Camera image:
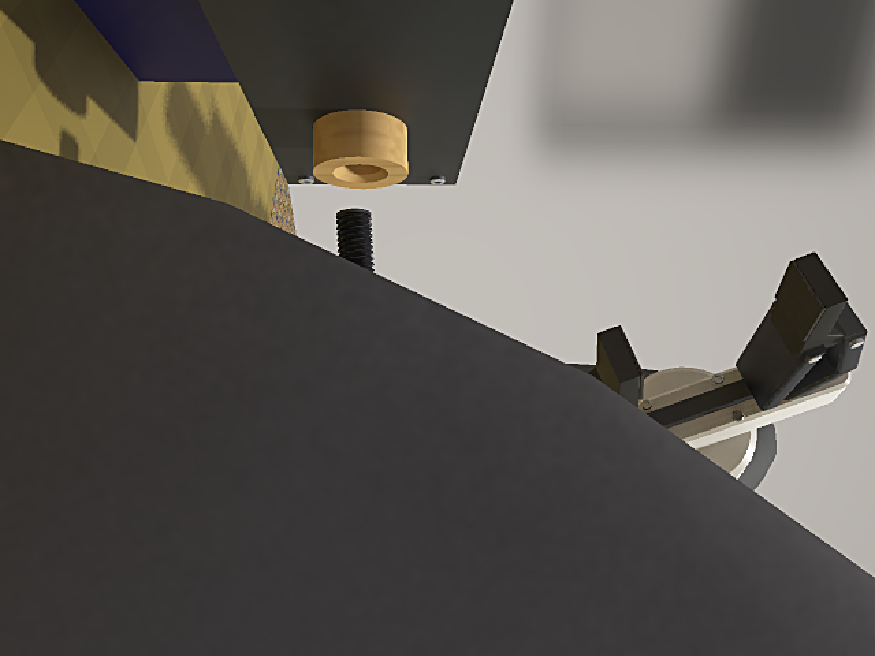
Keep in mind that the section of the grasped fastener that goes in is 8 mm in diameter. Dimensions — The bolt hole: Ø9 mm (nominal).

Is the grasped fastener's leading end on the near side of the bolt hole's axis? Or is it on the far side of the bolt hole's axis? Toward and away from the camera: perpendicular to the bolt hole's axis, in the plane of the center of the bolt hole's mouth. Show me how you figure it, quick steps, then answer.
Tip at [353, 213], bolt hole at [360, 174]
Gap along the axis ≈ 7.7 mm
Pushed straight in, it lands at [353, 179]
Its miss has a component of 5.4 px to the far side
Scale that way ≈ 1.54 px/mm
Offset = 5.4 / 1.54 = 3.5 mm
Answer: Far side
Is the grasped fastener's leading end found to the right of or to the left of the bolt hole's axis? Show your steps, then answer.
Tip at [353, 213], bolt hole at [360, 174]
Gap along the axis ≈ 7.7 mm
Pushed straight in, it lands at [353, 179]
Its miss has a component of 7.6 px left
Scale that way ≈ 4.63 px/mm
Offset = 7.6 / 4.63 = 1.6 mm
Answer: Left
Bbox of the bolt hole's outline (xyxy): [339, 166, 381, 180]
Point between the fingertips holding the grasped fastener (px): [365, 339]
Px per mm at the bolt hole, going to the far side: 1.6
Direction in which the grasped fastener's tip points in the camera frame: [-0.06, -0.99, 0.11]
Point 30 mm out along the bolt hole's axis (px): [362, 312]
